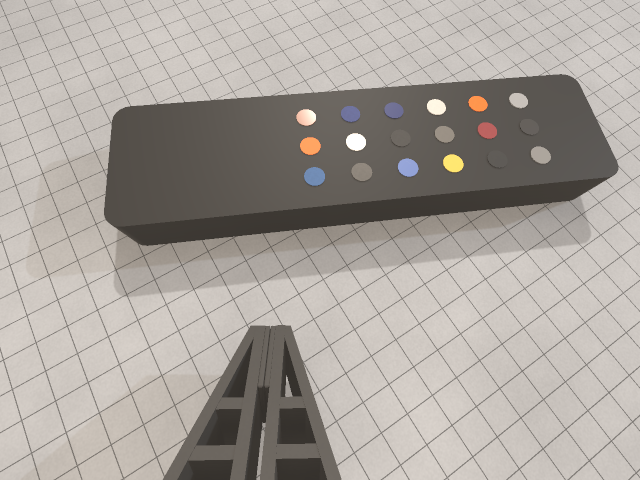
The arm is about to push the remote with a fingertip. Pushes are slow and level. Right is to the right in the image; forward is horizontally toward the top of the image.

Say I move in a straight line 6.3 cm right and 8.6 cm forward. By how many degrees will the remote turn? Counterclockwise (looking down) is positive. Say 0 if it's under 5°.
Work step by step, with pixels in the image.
The push goes from (272, 344) to (446, 111).
In the image, it goes mostly up.
The center of mass is at (363, 156). Projected to the push's height, it's at (364, 151).
The push's line passes right of the center of mass.
Pushing up, right of the center of mass, turns it counterclockwise.
Answer: 19

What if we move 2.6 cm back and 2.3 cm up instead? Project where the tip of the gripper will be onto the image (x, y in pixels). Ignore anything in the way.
(255, 470)

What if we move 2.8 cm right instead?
(366, 344)

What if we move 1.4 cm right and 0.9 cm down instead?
(320, 345)
